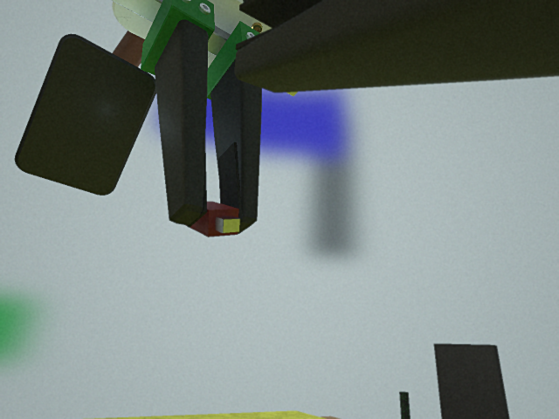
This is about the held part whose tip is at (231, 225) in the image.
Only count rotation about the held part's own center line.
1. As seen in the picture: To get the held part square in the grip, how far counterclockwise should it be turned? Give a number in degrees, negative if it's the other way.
-13
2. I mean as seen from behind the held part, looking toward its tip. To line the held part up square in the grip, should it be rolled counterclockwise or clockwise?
Counterclockwise
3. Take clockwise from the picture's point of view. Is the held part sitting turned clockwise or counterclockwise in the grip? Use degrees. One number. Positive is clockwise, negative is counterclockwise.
-13
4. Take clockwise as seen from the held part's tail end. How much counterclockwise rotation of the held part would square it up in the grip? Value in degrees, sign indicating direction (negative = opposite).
+13
